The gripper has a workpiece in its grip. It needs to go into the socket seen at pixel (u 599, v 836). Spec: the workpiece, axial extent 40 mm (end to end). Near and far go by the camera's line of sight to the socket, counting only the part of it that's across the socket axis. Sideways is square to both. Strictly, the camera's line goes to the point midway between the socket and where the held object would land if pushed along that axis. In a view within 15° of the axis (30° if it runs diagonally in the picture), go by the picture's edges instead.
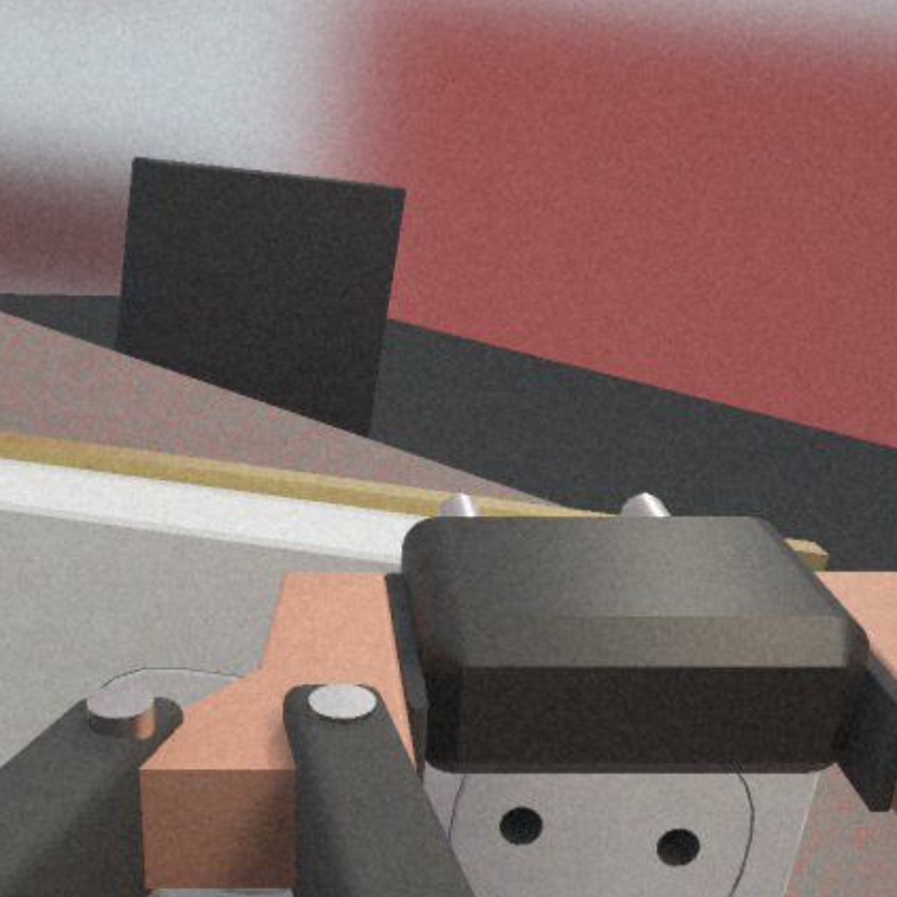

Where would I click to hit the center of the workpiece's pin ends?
(549, 512)

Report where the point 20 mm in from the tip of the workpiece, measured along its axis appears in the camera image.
(590, 596)

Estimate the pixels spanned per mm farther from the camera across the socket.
7.4

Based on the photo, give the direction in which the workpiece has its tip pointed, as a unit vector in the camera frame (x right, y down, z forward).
[0.00, -0.41, 0.91]

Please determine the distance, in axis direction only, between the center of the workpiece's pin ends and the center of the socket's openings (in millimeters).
9

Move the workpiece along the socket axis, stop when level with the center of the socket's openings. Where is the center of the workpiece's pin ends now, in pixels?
(536, 490)

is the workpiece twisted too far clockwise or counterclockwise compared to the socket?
counterclockwise

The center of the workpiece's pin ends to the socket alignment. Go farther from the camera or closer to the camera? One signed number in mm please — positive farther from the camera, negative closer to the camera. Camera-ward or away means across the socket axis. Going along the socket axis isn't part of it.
43

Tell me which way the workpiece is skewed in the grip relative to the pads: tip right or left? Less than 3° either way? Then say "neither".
neither

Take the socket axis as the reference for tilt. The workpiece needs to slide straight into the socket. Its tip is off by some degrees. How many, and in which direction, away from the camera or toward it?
7 degrees, toward the camera.

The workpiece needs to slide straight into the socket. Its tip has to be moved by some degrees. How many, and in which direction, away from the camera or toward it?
7 degrees, away from the camera.
